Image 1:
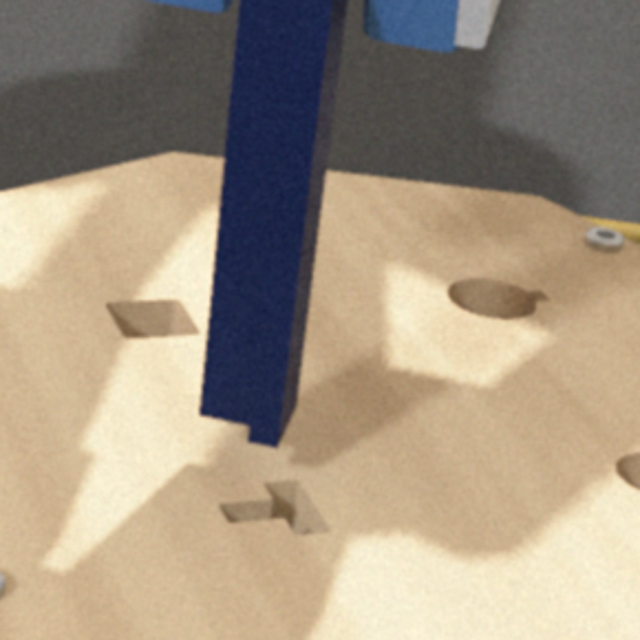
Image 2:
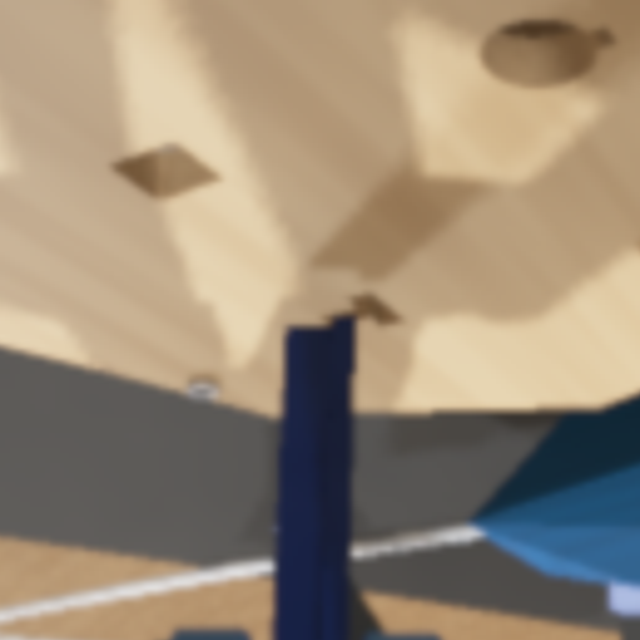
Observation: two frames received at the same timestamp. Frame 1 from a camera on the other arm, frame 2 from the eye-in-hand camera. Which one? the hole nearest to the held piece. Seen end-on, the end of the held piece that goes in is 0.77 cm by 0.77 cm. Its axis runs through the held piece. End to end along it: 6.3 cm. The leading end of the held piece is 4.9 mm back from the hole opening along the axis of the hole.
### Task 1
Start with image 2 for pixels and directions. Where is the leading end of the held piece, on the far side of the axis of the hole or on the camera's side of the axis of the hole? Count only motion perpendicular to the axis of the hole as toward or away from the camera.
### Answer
Camera's side

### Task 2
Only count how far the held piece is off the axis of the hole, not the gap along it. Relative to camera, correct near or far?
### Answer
Far

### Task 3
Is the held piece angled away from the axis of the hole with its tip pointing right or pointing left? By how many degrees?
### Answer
1° right

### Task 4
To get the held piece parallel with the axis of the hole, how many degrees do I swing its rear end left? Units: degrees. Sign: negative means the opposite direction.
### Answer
-1

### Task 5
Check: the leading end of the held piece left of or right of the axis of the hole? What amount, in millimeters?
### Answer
4.0 mm left

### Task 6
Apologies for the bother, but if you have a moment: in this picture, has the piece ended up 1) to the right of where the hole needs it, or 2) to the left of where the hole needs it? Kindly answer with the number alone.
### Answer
2

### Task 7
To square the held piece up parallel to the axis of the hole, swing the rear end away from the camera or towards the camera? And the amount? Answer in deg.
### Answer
0°

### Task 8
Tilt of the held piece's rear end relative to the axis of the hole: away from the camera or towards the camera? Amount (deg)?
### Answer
0°

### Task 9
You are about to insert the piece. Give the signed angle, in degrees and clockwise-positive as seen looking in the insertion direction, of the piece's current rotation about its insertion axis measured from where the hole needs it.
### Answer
+32°

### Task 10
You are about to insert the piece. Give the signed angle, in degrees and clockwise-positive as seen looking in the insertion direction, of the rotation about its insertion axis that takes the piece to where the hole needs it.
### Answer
-32°
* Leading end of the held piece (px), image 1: [244, 418]
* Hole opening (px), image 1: [269, 509]
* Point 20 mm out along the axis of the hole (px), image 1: [297, 301]
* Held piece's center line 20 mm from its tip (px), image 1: [267, 209]
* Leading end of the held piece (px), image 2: [320, 330]
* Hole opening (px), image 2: [357, 314]
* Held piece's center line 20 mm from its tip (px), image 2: [314, 503]
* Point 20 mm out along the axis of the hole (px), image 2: [354, 477]
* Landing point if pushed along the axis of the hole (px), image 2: [321, 290]
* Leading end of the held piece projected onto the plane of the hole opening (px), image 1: [238, 466]
